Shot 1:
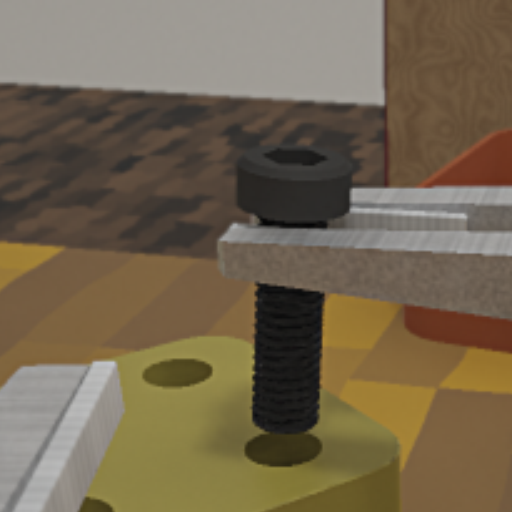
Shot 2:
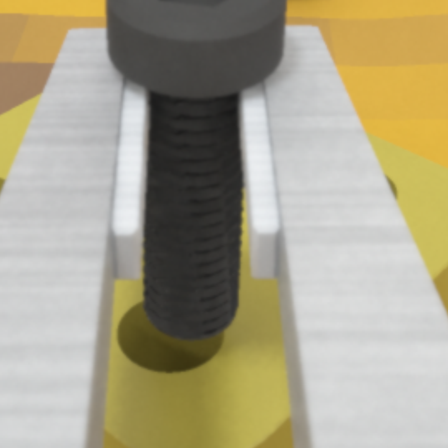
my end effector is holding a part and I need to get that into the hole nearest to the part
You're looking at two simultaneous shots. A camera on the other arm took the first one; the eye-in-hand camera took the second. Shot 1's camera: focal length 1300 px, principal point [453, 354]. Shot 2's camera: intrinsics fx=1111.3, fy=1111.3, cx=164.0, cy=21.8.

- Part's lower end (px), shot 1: [285, 420]
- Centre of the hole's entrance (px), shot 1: [283, 448]
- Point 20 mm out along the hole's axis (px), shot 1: [278, 341]
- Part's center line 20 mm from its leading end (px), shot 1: [289, 313]
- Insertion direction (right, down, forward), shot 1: [-0.01, 0.91, 0.40]
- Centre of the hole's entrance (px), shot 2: [170, 332]
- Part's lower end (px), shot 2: [190, 306]
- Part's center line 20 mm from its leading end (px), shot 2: [192, 183]
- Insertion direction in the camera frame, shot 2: [0.02, 0.88, 0.48]
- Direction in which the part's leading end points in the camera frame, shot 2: [0.00, 0.84, 0.54]
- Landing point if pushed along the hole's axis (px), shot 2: [191, 330]
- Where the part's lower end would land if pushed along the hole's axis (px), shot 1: [285, 441]
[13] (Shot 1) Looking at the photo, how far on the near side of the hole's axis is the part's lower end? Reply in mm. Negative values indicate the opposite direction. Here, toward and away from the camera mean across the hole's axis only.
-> -3
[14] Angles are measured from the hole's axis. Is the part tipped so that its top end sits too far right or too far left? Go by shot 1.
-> right
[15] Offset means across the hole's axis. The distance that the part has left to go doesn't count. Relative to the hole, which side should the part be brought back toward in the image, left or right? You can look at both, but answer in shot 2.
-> Left
